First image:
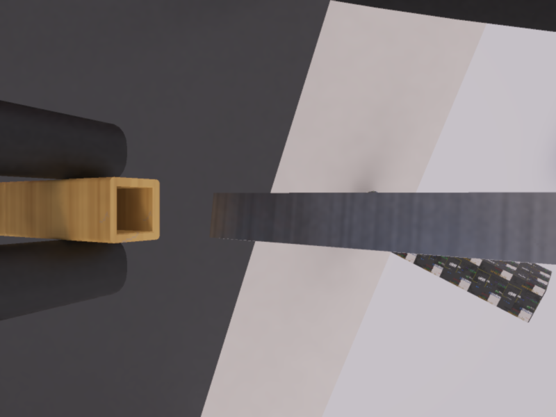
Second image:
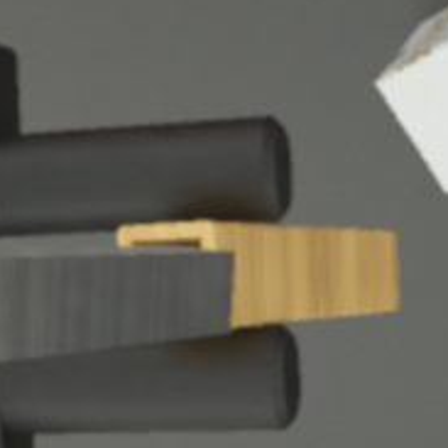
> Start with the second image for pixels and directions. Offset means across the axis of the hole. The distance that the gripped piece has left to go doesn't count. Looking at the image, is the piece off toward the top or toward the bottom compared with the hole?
It's off toward the bottom of the image.
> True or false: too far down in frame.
True
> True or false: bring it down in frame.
False
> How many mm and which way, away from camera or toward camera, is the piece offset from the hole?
9.2 mm toward the camera.
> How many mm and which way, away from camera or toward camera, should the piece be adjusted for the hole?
9.2 mm away from the camera.
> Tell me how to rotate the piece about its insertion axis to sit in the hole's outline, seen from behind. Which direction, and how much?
Counterclockwise, 7 degrees
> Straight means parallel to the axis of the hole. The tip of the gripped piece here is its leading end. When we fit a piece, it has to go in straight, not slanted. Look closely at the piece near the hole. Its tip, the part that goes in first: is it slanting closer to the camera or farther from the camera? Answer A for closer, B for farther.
A
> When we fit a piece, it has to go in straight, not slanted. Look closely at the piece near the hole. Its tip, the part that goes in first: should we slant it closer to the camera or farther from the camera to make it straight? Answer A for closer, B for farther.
B
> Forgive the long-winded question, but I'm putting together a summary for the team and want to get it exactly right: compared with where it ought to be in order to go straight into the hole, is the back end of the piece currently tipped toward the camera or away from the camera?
Away
